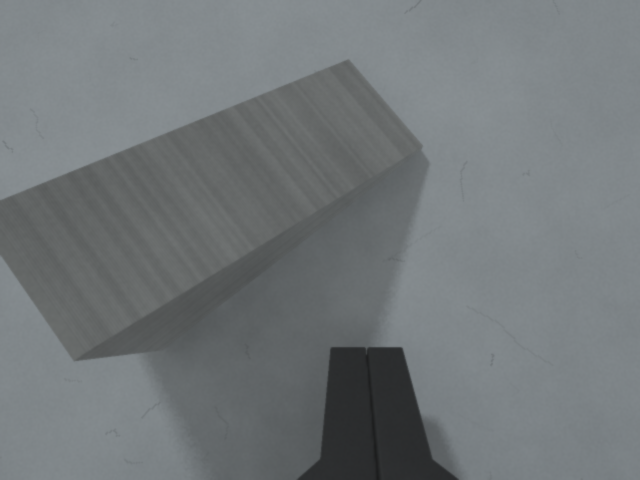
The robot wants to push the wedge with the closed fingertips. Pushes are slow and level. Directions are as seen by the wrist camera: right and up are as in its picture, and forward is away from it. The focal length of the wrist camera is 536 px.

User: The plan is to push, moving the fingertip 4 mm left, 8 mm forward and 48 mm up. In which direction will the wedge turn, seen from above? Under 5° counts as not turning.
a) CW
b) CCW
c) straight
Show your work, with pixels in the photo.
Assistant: The push goes from [365, 371] to [345, 162].
In the photo, it goes mostly up.
The center of mass is at [207, 216]. Projected to the push's height, it's at [214, 223].
The push's line passes right of the center of mass.
Pushing up, right of the center of mass, turns it counterclockwise.
Answer: b
